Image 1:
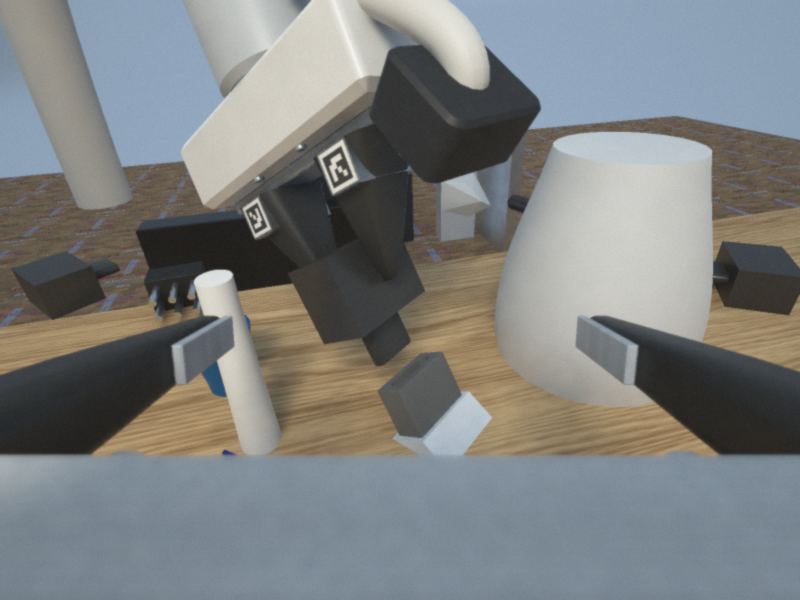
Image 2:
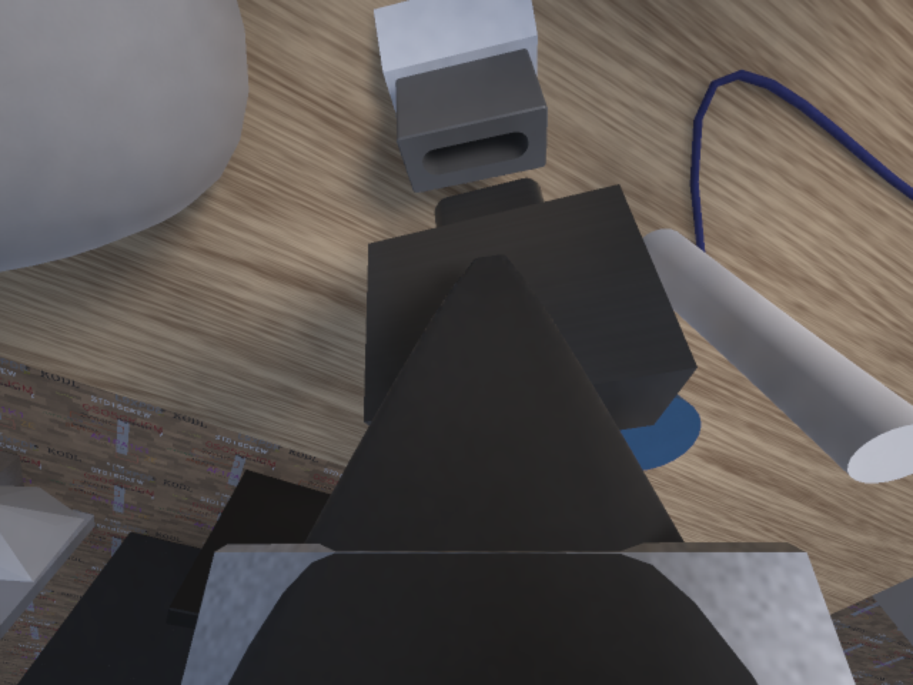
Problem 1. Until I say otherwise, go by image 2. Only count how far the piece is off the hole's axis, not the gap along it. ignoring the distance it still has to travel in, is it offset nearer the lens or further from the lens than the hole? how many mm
further from the lens, 4.9 mm
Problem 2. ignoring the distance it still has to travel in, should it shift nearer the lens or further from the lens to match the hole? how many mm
nearer the lens, 4.9 mm
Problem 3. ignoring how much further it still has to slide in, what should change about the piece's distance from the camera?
make it closer
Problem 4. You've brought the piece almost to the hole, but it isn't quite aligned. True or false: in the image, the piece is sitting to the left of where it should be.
False
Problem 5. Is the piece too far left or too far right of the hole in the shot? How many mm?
Right, 0.8 mm
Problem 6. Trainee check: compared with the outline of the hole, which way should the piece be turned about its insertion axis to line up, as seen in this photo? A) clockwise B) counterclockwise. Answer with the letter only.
A
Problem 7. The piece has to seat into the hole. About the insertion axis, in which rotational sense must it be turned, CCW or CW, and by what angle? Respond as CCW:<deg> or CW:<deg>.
CW:3
